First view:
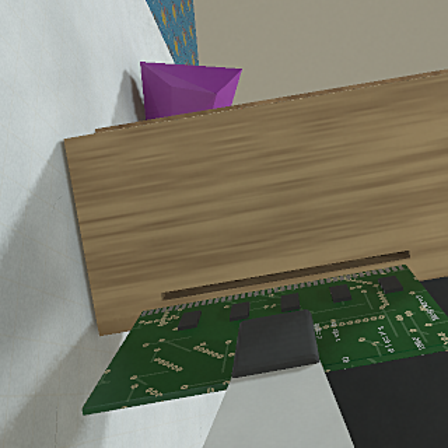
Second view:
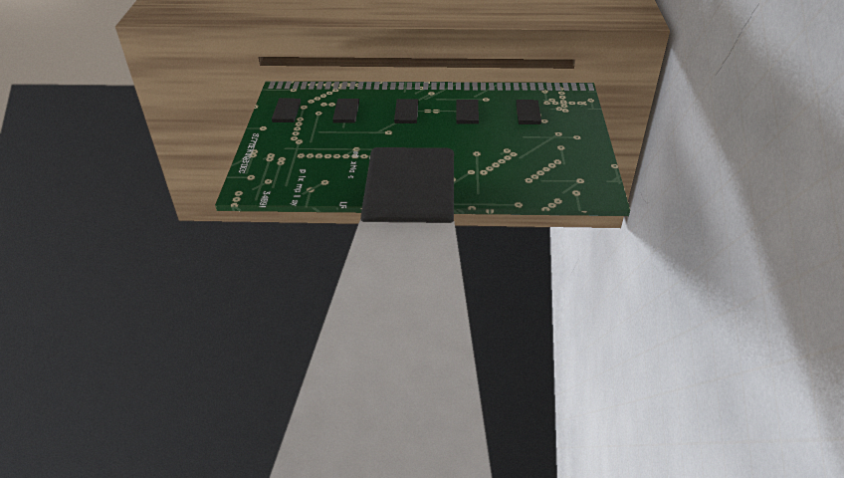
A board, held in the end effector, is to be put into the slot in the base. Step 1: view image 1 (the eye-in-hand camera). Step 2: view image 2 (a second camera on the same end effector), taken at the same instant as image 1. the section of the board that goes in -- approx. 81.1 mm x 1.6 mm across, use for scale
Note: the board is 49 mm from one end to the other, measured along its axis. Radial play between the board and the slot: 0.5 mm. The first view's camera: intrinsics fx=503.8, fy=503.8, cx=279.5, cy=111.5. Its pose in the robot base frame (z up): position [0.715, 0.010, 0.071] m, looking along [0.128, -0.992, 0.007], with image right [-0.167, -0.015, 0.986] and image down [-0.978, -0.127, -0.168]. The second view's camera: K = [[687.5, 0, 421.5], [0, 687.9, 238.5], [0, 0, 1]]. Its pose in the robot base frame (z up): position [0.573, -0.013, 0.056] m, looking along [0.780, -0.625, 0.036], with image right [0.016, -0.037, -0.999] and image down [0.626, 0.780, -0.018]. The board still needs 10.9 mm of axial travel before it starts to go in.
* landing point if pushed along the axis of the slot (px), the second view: [429, 62]
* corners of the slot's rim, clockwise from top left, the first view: [163, 292], [406, 250], [407, 258], [164, 300]
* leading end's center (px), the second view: [428, 84]
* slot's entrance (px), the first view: [285, 275]
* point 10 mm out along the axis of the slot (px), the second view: [413, 82]
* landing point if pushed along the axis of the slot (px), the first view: [274, 277]
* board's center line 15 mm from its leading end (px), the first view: [274, 310]
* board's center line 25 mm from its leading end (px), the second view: [424, 142]
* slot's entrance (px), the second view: [415, 62]
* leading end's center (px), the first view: [274, 290]
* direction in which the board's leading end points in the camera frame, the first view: [-0.01, -0.02, 1.00]
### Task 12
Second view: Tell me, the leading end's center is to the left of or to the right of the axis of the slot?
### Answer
right
